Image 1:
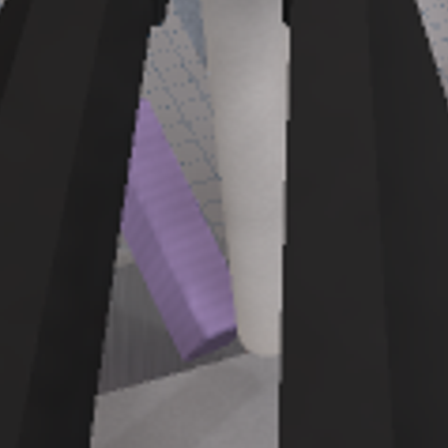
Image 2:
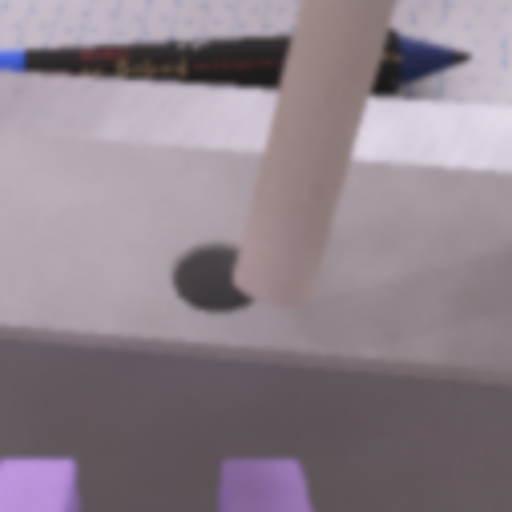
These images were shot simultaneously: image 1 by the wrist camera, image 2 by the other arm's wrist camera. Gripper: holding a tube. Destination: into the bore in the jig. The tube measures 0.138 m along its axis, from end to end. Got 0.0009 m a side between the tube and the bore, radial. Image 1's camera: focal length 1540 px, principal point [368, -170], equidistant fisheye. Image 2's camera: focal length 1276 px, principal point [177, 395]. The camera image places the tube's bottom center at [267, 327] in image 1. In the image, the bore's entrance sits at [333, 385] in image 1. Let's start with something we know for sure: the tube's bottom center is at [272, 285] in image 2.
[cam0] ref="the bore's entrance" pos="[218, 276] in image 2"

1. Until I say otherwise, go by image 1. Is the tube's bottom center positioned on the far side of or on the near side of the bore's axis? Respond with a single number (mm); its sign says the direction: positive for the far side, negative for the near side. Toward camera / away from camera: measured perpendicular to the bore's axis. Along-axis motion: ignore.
4.2

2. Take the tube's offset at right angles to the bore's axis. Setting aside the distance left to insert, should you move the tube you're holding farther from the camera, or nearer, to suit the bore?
Nearer

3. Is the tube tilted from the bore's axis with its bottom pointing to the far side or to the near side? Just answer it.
Far side

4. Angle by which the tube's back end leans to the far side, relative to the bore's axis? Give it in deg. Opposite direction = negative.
-21
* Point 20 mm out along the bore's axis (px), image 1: [336, 281]
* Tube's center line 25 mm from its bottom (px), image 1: [262, 249]
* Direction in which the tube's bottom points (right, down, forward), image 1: [-0.03, 0.66, 0.76]
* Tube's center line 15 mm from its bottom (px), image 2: [308, 150]
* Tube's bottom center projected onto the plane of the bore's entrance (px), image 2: [269, 331]
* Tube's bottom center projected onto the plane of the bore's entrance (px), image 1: [268, 361]

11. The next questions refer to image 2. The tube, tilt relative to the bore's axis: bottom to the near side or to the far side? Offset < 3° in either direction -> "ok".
Near side

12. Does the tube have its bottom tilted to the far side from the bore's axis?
No
